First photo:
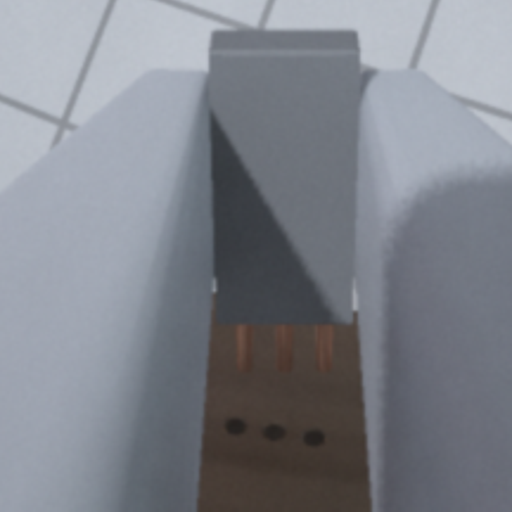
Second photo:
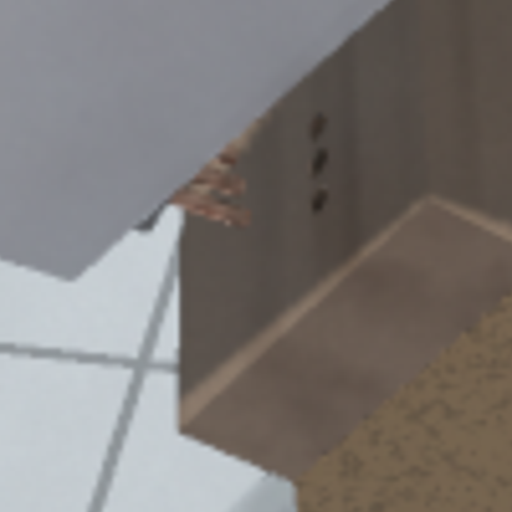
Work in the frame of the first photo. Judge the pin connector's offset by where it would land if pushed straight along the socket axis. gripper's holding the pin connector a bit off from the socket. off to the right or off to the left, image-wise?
to the right
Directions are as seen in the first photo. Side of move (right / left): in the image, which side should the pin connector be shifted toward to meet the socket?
Left
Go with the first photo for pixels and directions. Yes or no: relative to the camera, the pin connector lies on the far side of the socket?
Yes
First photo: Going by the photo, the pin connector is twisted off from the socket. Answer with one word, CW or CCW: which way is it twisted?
CCW
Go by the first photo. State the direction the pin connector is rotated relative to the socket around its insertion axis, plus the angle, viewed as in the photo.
counterclockwise, 10°
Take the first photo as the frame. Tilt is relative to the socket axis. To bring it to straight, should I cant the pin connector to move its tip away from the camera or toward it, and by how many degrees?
Tip away from the camera, 7°
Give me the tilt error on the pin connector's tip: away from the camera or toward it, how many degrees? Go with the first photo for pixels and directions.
Toward the camera, 7°
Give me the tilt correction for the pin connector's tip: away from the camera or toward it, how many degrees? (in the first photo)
Away from the camera, 7°
